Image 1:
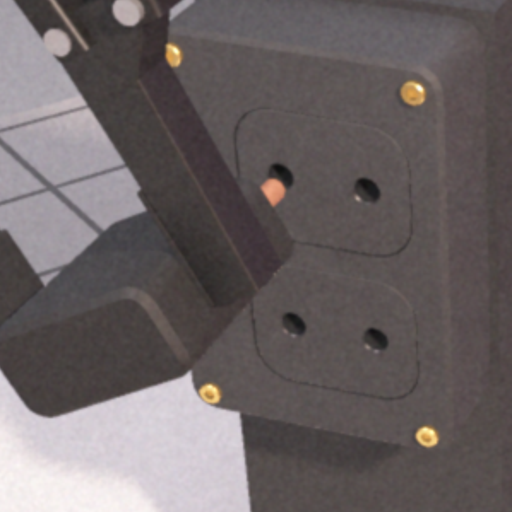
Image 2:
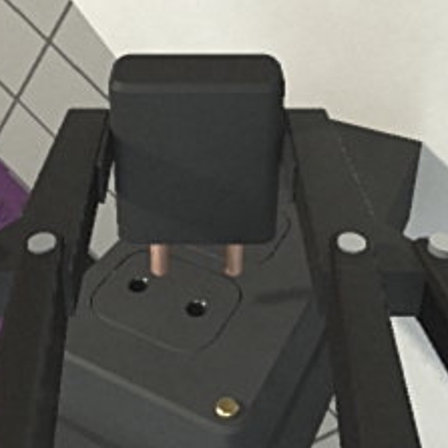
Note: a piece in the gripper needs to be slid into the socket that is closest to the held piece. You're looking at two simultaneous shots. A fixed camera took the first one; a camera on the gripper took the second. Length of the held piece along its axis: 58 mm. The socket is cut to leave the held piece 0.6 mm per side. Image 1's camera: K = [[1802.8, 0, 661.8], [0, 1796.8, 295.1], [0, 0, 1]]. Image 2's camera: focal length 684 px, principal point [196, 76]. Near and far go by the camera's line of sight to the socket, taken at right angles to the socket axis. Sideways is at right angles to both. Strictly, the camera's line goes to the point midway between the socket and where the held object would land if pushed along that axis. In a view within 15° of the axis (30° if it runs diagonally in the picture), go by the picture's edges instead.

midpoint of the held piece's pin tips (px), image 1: [238, 201]
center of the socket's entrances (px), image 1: [322, 184]
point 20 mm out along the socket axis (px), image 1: [280, 230]
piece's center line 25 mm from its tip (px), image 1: [177, 263]
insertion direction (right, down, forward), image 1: [0.26, -0.51, 0.82]
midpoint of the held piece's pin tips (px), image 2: [196, 270]
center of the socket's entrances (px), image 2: [166, 296]
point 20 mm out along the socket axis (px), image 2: [165, 239]
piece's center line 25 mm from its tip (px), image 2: [196, 191]
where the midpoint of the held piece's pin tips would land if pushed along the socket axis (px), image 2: [196, 315]
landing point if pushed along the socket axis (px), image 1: [273, 166]
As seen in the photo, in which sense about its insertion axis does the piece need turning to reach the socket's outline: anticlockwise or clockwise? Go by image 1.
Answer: clockwise
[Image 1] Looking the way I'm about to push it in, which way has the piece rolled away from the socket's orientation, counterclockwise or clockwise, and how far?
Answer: Counterclockwise, 29°.
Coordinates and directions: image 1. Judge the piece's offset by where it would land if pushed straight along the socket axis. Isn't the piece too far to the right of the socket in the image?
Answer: No
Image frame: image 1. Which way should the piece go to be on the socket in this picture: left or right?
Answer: right
